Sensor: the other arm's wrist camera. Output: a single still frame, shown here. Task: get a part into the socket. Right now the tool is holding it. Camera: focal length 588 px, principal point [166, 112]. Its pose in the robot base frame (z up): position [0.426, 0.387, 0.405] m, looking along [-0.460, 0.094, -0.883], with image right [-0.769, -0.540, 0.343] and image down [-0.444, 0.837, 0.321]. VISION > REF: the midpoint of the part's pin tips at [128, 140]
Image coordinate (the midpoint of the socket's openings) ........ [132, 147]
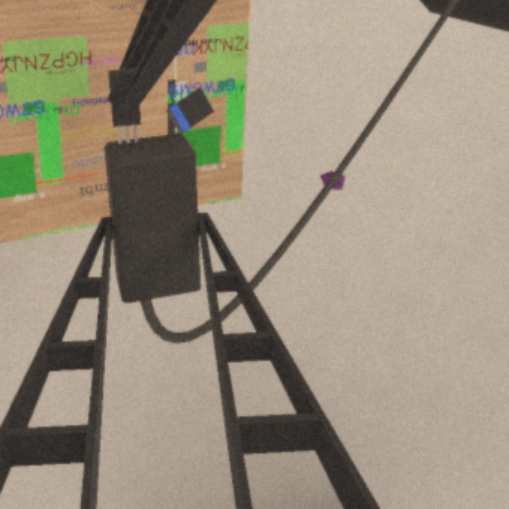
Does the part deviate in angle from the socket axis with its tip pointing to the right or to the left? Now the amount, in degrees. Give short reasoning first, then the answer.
Tip at [128, 140]
20 mm back along its center line: [123, 79]
If it were straight, that would be at [123, 79]
The difference has a component of 0.0 px to the right
At about 3.3 px/mm, that's 0.0 / 3.3 = 0.0 mm
Its tail end leans asin(0.0 / 20) = 0° that way
So: 0 degrees
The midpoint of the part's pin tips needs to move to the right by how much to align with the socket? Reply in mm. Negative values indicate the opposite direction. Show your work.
Tip at [128, 140], socket at [132, 147]
Gap along the axis ≈ 2.3 mm
Pushed straight in, it lands at [128, 147]
Its miss has a component of 4.0 px to the left
Scale that way ≈ 3.16 px/mm
Offset = 4.0 / 3.16 = 1.3 mm
So: 1.3
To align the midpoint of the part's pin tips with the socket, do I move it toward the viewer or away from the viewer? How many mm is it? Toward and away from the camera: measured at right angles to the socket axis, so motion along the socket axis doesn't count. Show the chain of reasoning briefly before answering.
Tip at [128, 140], socket at [132, 147]
Gap along the axis ≈ 2.3 mm
Pushed straight in, it lands at [128, 147]
Its miss has a component of 0.2 px toward the viewer
Scale that way ≈ 1.19 px/mm
Offset = 0.2 / 1.19 = 0.2 mm
So: 0.2 mm away
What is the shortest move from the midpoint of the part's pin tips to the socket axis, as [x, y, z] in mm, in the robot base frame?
[-1.0, -0.8, 0.2]
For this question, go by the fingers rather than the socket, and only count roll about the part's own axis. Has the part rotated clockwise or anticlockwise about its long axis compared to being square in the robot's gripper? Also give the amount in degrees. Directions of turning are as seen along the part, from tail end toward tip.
Hard to tell from this view: probably between 28 degrees clockwise and 8 degrees anticlockwise. A closer look or another angle would help.
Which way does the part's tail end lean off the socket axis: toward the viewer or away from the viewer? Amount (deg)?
0 degrees
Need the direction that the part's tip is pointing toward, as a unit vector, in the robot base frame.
[-0.61, 0.79, 0.04]
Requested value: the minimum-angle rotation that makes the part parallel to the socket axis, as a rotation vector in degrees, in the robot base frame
[0, 0, 0]
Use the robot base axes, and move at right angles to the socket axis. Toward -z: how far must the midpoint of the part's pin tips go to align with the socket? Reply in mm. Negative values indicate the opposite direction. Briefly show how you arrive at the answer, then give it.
Move to the right ≈ 1.3 mm, along [-0.76, -0.60, 0.26]
Move away from the viewer ≈ 0.1 mm, along [-0.23, -0.13, -0.97]
z: 1.3 × 0.26 + 0.1 × -0.97 = 0.2 mm
So: -0.2
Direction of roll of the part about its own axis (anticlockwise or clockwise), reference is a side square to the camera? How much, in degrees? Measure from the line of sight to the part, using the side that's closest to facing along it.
Hard to tell from this view: probably between 21 degrees clockwise and 16 degrees anticlockwise. I'd look again from closer, or from another side.
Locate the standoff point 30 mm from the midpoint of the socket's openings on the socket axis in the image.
[125, 54]
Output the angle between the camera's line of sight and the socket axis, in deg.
68
